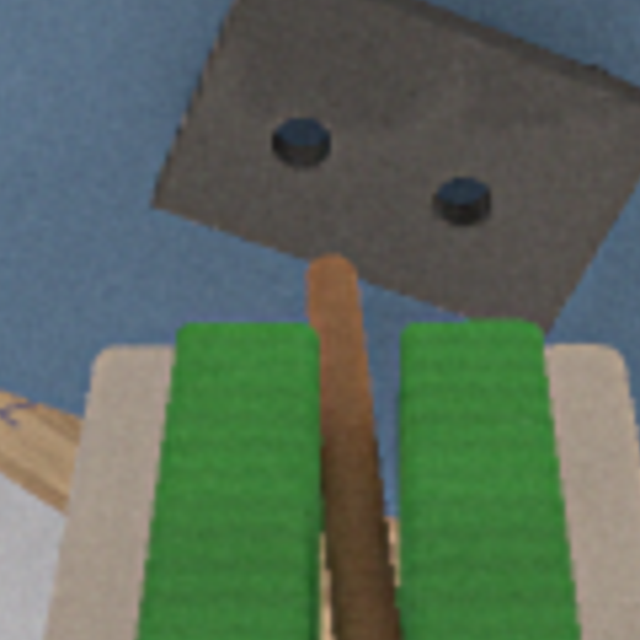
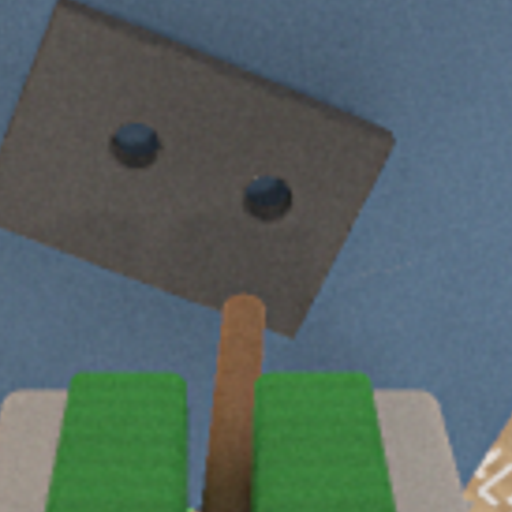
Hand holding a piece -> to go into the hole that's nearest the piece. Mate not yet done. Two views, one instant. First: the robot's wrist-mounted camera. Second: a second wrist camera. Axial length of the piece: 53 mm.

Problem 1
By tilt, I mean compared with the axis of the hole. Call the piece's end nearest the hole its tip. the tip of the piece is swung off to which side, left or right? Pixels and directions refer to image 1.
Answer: left
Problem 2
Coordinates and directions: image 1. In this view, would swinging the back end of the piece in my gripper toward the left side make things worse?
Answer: No
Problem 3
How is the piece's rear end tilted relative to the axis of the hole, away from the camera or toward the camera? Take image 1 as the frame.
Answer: Toward
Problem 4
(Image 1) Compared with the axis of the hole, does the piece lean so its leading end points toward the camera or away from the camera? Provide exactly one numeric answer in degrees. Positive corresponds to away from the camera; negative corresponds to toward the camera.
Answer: 6
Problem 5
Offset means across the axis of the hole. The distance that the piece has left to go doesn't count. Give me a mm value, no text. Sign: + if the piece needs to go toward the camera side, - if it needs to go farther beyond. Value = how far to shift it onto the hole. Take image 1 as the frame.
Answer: -2.2
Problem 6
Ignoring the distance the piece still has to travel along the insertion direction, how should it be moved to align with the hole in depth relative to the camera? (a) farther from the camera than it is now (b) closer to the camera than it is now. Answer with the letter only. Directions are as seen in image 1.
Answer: a
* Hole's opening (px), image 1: (301, 145)
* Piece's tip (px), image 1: (331, 276)
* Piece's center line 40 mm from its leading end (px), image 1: (360, 569)
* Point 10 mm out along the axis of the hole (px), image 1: (297, 200)
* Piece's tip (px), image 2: (244, 310)
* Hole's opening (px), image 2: (268, 199)
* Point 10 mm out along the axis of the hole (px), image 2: (271, 233)
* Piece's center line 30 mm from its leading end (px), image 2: (227, 503)
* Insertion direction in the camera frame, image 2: [0.00, -0.37, 0.93]
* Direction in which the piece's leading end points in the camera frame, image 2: [0.07, -0.46, 0.89]
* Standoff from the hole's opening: 25.2 mm
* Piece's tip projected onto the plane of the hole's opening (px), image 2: (240, 214)
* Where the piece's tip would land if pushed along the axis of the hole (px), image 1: (335, 128)
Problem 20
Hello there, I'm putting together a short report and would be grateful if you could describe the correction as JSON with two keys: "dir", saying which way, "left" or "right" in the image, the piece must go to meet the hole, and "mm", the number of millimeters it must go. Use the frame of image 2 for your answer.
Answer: {"dir": "right", "mm": 3.6}
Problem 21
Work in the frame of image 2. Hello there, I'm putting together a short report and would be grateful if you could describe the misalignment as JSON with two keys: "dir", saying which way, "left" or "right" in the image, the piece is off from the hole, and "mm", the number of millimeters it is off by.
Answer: {"dir": "left", "mm": 3.6}
